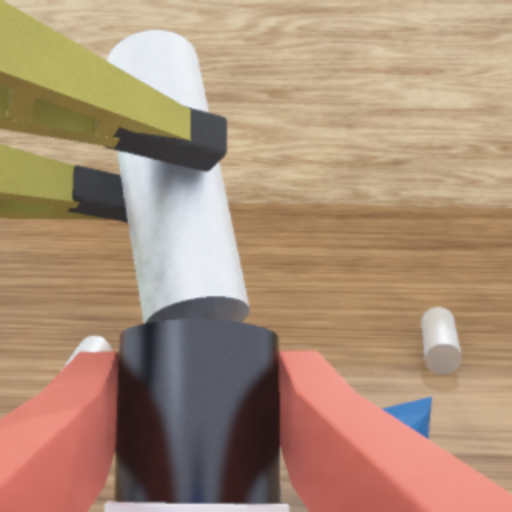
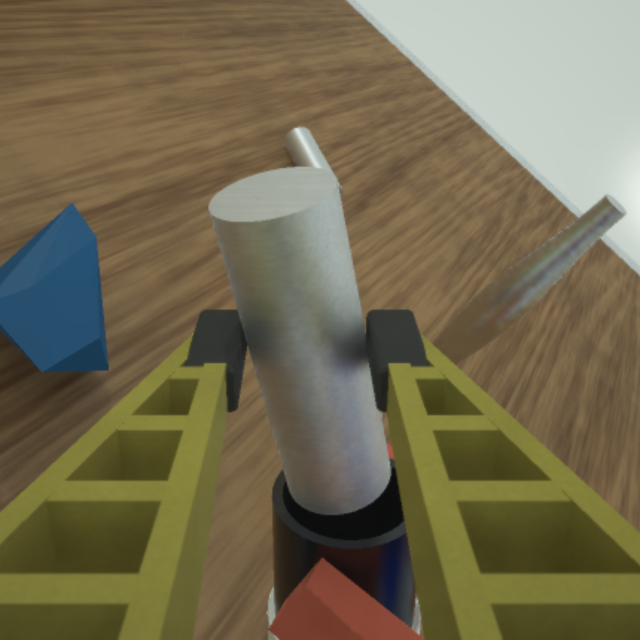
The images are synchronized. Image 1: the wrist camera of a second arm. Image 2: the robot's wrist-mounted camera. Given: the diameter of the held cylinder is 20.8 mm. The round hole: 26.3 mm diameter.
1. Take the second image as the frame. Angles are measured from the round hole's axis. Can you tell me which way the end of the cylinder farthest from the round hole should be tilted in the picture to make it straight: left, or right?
Right

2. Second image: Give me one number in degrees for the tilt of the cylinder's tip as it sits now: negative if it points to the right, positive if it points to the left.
-11°

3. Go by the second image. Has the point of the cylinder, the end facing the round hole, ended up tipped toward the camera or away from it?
Away from it

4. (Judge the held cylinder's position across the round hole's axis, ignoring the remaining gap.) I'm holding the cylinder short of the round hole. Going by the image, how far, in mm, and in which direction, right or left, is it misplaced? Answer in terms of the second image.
1.8 mm, left

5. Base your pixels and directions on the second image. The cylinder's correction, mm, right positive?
1.8 mm

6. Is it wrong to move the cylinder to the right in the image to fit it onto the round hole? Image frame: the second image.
No
